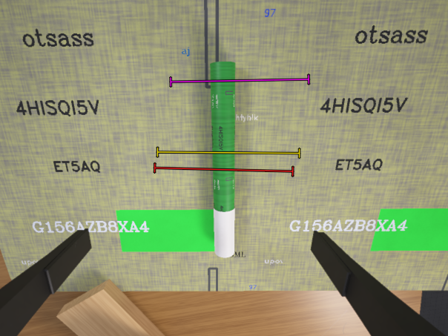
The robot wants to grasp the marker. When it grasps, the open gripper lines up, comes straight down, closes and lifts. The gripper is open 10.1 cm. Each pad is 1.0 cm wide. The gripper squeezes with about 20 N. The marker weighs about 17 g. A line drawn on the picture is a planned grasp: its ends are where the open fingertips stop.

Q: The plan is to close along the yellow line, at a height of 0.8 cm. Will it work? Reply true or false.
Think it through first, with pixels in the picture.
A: Open fingertips: [157, 152] and [299, 153]
Way in: clear.
The fingers overlap it by 0.8 cm from their tips.
Width at the pads: 1.5 cm
Once gripped, the pads press on it head-on.
Weight: about 17 g
Center of mass: [223, 170], 1.3 cm horizontally from the middle of where it's gripped
The pads can hold that.
Answer: true
